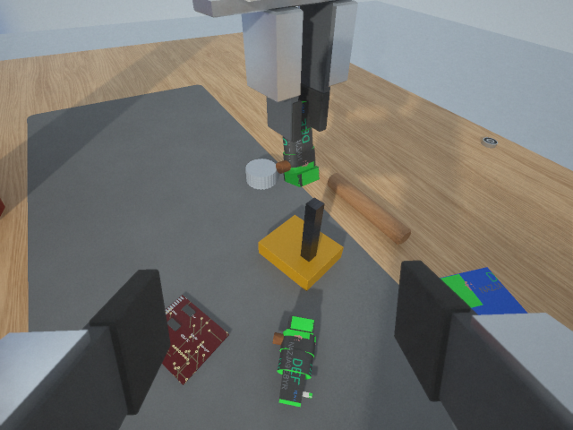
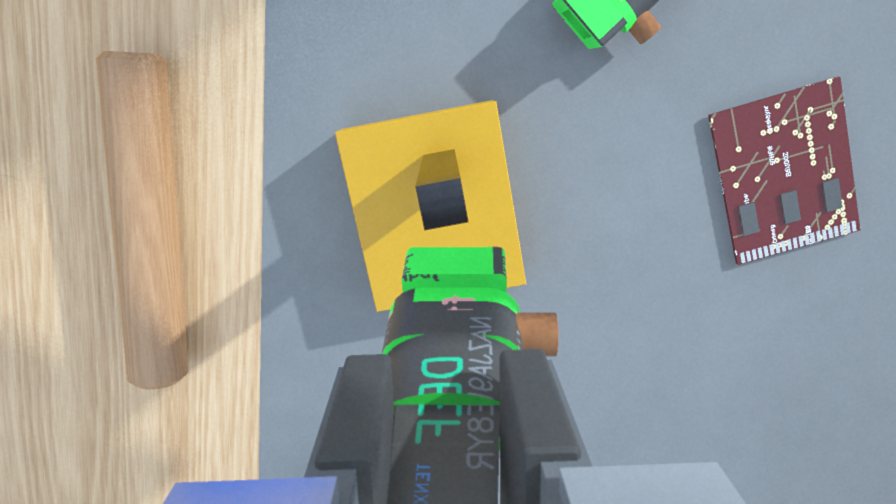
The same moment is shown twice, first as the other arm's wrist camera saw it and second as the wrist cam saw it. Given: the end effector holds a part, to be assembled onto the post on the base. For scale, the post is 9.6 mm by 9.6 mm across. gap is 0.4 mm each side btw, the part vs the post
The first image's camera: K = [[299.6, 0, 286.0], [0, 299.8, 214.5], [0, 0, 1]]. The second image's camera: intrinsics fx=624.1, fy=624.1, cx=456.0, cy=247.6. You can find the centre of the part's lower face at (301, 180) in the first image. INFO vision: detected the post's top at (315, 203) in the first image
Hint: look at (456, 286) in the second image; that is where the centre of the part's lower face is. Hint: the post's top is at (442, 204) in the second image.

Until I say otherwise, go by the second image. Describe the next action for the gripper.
Swing the part's back end 3.2° to the right and 17.6° toward the top of the picture, pivoting on its leading end. Twist it 9.2° anticlockwise, as seen from its back end. Shift the part 3 mm to the left and 14 mm toward the top of the picture. Then slide it straight on.
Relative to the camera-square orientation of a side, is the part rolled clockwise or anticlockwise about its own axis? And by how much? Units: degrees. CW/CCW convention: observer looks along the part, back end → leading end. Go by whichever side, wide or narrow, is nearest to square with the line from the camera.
4.0° anticlockwise
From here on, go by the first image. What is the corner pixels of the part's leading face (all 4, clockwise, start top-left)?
(283, 181), (303, 173), (320, 179), (299, 187)
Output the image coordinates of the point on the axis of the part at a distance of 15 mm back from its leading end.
(299, 159)
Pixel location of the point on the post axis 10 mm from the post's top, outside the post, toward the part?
(316, 192)
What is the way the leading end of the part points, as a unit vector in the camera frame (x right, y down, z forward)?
[0.11, 0.87, 0.48]
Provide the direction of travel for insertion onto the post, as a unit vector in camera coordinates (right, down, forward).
[-0.03, 0.71, 0.70]
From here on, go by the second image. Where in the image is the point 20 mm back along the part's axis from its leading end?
(452, 356)
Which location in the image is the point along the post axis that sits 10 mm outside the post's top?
(442, 214)
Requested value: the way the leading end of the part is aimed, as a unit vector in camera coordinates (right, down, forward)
[0.03, -0.53, 0.84]
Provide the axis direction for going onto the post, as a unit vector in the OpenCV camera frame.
[-0.02, -0.25, 0.97]
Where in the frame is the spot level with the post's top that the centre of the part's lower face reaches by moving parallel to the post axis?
(455, 266)
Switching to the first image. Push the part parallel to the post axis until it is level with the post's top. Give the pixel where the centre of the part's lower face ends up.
(300, 194)
